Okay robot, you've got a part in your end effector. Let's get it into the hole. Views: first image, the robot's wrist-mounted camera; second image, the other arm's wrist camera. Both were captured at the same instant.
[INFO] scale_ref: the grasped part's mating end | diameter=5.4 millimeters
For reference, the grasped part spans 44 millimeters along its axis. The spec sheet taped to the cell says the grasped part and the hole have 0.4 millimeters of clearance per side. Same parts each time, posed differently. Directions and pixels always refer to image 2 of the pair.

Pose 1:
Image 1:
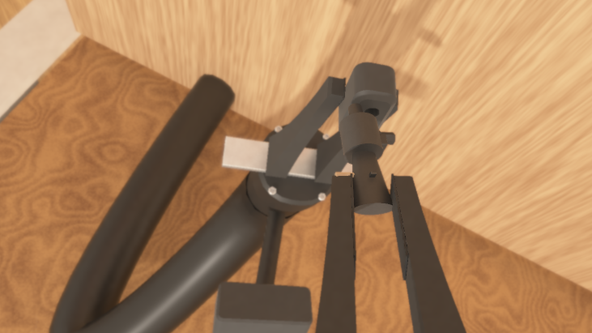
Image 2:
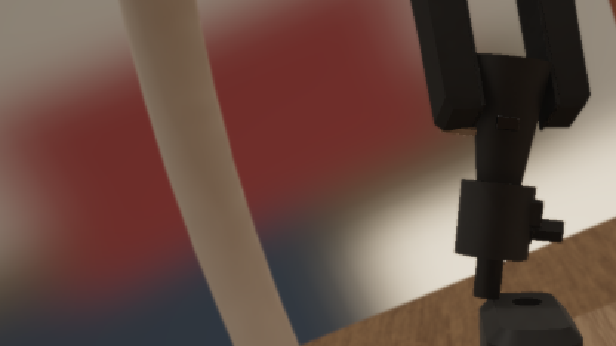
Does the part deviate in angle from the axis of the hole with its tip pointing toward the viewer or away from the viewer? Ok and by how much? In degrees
Toward, 6 deg
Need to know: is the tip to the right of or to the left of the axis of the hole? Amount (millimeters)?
Left, 8 mm
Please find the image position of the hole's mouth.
(526, 301)

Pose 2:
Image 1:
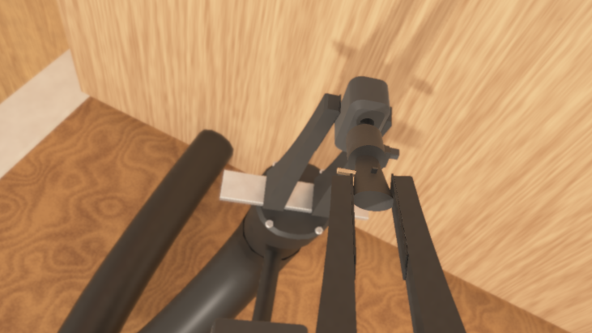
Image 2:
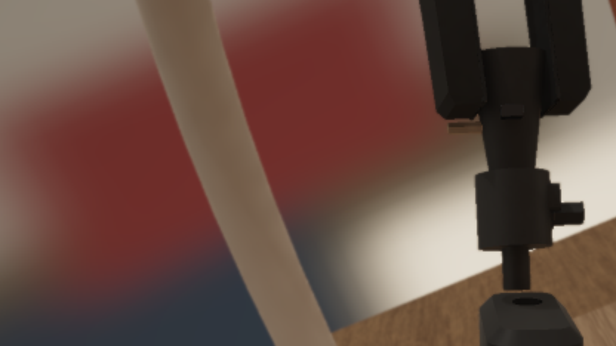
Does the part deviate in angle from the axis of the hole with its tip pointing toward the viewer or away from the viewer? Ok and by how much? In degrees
Toward, 15 deg
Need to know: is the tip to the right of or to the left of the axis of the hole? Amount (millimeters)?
Left, 2 mm
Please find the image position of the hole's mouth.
(526, 301)

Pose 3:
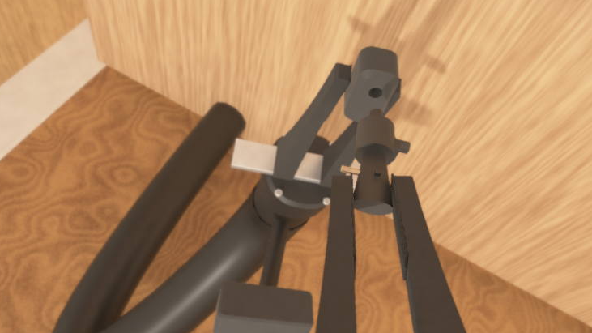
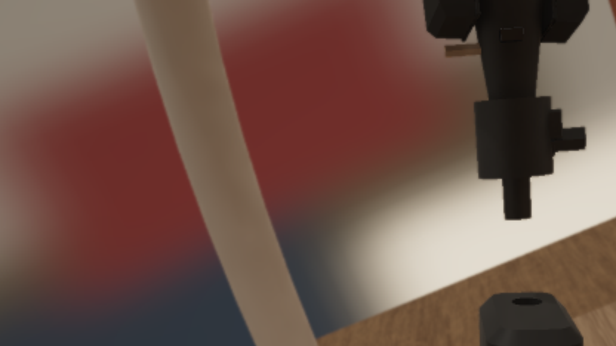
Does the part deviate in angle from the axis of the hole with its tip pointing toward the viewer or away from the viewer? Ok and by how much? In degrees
Toward, 2 deg
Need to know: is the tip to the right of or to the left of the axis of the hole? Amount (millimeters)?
Left, 2 mm
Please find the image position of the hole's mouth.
(526, 301)

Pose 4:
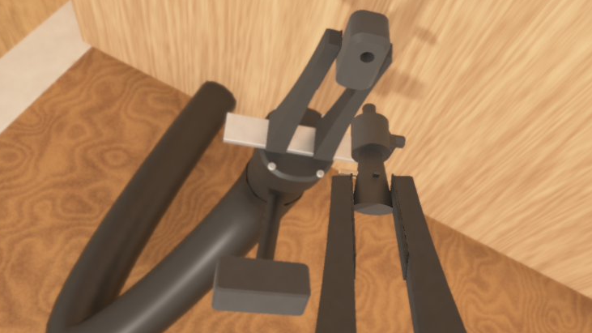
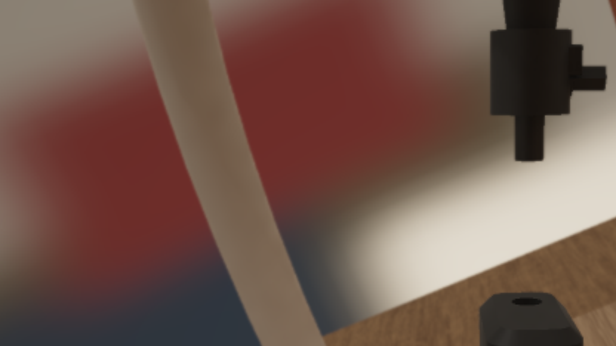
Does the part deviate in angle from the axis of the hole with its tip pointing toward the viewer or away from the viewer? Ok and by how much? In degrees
0 deg
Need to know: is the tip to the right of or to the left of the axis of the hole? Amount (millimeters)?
0 mm
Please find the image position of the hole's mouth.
(526, 301)

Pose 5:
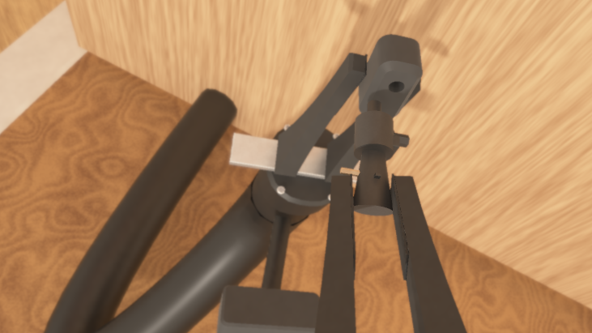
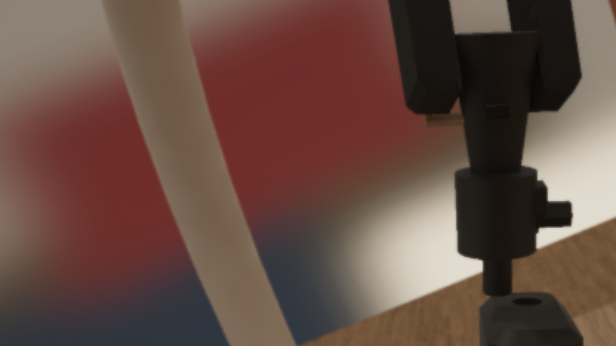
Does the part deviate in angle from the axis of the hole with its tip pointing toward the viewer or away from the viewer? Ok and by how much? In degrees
Away, 5 deg
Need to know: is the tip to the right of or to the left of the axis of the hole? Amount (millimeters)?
Left, 6 mm
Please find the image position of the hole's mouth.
(526, 301)
